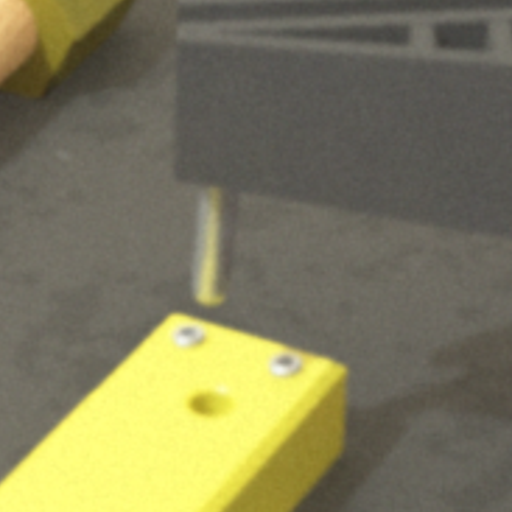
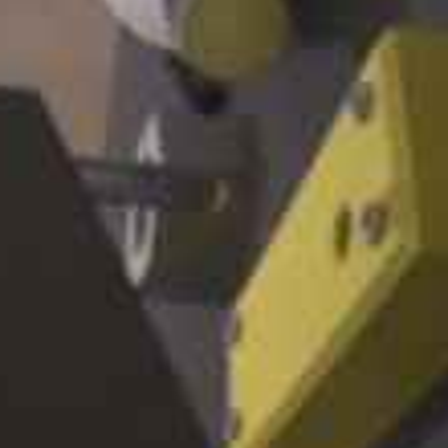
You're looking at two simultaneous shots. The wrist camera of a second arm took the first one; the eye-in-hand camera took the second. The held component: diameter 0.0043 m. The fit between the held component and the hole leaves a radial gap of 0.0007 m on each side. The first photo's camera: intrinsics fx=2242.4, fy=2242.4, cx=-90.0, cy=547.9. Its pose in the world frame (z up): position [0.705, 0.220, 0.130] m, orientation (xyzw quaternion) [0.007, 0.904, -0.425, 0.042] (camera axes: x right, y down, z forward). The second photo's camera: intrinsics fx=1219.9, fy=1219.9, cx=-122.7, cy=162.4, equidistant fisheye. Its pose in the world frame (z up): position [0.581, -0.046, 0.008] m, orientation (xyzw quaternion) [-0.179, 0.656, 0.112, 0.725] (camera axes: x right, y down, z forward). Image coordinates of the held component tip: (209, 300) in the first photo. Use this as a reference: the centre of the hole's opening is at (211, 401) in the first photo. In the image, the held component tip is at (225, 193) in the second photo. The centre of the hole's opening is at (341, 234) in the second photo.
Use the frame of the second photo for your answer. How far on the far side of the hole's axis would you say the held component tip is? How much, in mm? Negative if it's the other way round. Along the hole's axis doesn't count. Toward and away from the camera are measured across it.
-1.1

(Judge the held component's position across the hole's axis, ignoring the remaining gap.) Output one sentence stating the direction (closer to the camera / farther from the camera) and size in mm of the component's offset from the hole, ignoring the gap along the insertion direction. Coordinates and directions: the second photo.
The component is 1.1 mm closer to the camera.

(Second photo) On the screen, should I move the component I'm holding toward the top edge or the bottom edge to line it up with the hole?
bottom

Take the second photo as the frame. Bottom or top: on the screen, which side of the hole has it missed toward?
top
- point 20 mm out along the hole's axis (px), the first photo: (211, 259)
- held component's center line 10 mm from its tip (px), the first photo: (216, 225)
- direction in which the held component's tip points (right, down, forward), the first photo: [0.00, 0.79, 0.62]
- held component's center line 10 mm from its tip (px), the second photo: (125, 183)
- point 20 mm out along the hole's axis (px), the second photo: (144, 212)
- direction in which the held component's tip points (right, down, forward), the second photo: [0.99, 0.11, 0.01]
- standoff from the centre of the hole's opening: 12.5 mm
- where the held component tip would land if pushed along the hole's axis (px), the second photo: (347, 207)
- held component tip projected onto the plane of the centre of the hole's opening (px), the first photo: (208, 388)
